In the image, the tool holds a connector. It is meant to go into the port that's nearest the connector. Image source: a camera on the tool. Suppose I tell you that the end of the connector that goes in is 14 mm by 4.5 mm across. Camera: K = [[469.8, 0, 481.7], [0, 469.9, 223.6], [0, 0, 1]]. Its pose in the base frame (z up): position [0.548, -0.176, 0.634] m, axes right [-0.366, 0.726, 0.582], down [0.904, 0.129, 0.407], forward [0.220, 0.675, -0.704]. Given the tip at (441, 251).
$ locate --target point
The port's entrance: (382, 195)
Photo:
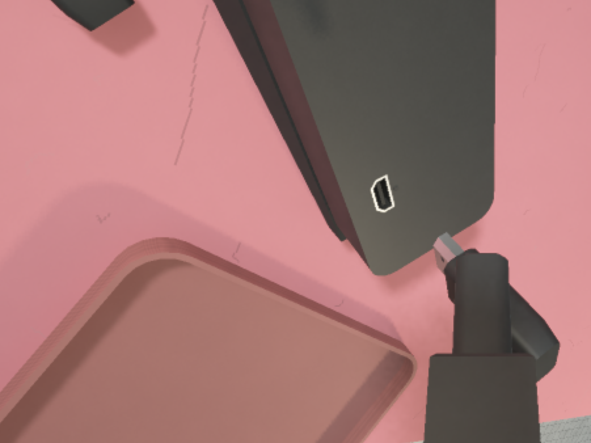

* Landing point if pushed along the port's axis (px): (366, 166)
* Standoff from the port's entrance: 0.0418 m
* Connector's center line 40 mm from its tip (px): (541, 362)
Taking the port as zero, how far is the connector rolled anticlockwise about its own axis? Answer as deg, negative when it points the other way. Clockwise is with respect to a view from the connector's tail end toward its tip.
0
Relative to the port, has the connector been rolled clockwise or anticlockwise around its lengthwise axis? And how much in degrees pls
0°
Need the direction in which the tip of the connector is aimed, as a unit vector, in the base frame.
[-0.20, -0.17, -0.96]
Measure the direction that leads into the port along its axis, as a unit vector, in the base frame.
[-0.22, -0.19, -0.96]
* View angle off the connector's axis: 58°
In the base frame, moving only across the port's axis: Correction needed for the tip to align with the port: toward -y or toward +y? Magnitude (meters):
+y, 0.0118 m
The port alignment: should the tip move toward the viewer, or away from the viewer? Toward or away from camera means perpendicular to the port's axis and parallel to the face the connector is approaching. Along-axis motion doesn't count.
Away
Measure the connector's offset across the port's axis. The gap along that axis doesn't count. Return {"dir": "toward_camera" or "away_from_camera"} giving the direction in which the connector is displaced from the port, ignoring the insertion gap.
{"dir": "toward_camera"}
